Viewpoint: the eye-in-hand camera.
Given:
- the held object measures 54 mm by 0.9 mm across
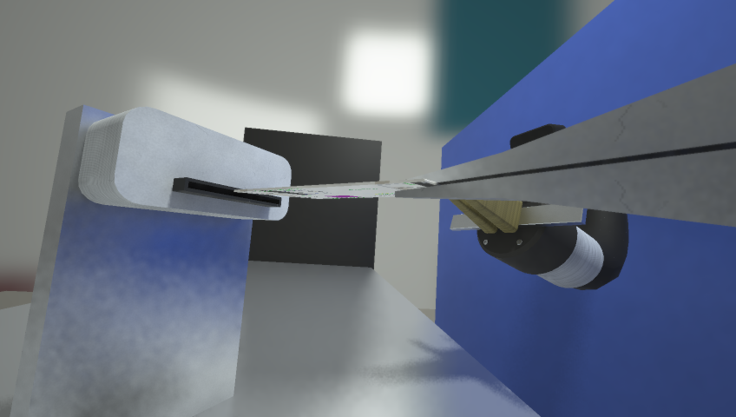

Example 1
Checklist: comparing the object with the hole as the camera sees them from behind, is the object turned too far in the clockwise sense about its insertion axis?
No
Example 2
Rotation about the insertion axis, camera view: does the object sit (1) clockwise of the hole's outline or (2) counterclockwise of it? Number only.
2
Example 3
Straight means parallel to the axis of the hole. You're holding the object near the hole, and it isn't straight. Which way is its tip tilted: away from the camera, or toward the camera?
away
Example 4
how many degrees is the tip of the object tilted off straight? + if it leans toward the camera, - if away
-2°
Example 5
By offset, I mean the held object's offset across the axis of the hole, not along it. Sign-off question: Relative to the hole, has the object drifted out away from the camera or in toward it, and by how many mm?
Out away from the camera, 3.3 mm
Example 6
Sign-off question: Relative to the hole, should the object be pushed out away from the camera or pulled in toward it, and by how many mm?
In toward the camera, 3.3 mm
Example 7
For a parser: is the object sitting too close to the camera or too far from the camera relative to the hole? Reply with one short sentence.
It is too far from the camera.
